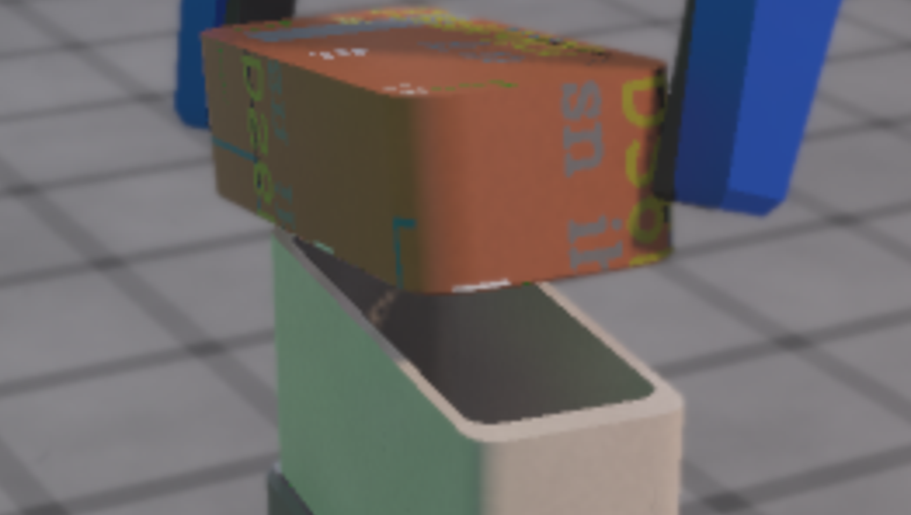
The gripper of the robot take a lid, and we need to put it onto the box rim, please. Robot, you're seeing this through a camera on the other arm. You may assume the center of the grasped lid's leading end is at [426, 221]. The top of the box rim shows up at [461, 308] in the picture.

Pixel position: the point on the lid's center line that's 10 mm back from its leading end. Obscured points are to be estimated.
[417, 85]
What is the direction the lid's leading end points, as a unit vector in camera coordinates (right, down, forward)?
[0.05, 0.94, 0.33]
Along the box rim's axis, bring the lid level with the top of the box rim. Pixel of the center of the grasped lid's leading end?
[427, 273]
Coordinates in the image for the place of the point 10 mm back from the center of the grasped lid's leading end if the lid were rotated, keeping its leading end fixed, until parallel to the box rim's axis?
[426, 89]
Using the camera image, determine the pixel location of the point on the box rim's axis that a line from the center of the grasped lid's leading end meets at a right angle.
[461, 256]
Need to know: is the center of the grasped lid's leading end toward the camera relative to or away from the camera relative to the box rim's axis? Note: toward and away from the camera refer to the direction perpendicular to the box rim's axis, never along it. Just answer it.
away
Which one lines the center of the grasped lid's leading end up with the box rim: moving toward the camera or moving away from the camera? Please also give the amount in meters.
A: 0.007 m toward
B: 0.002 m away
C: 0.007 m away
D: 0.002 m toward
A
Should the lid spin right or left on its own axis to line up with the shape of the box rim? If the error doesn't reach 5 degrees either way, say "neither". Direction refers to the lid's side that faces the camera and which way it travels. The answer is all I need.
neither
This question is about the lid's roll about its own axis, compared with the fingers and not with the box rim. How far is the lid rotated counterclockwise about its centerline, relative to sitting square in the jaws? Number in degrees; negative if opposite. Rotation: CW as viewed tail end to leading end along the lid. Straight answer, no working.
-17.7
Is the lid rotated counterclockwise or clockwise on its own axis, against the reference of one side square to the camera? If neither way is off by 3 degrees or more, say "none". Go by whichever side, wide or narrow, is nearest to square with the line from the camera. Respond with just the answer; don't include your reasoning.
counterclockwise
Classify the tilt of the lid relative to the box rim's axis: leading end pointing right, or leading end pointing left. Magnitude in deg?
3.9 degrees right
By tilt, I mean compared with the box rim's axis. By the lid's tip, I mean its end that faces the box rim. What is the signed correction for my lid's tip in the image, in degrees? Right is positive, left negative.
-3.9°
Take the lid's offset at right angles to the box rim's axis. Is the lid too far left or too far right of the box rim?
left
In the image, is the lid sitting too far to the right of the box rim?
No
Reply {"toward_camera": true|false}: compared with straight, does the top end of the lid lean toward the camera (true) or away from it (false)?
{"toward_camera": false}
